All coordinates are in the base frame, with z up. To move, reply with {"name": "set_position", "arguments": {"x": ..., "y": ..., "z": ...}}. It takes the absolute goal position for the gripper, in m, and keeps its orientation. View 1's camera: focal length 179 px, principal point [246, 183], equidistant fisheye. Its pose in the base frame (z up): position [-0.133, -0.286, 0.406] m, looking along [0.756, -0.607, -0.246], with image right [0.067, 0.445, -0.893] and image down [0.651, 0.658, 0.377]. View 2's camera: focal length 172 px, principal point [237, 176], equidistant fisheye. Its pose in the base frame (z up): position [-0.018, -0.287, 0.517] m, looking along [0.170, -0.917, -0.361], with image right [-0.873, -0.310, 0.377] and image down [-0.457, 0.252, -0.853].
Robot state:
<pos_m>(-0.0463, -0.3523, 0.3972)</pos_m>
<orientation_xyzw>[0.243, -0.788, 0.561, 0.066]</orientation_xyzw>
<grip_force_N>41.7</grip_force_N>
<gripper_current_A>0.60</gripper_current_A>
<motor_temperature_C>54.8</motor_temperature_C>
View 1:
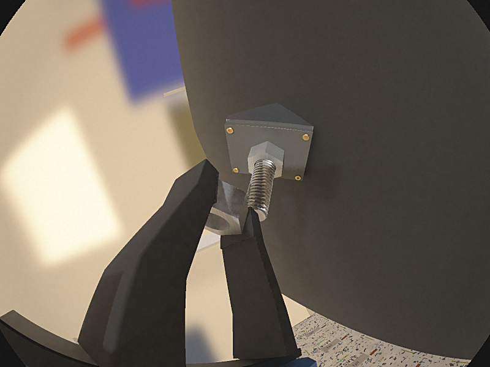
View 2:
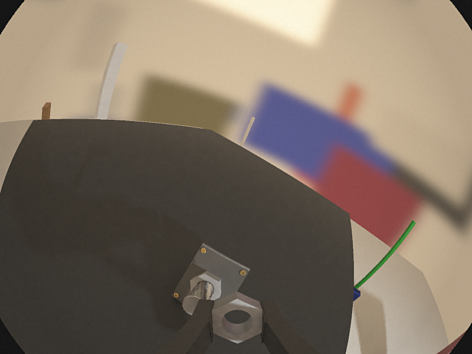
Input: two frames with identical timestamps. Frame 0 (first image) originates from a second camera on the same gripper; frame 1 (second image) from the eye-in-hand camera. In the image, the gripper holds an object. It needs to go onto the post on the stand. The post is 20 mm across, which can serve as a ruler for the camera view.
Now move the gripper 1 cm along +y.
{"name": "set_position", "arguments": {"x": -0.0463, "y": -0.3423, "z": 0.3972}}
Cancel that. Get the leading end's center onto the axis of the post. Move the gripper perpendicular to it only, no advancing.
{"name": "set_position", "arguments": {"x": -0.0159, "y": -0.3414, "z": 0.3839}}
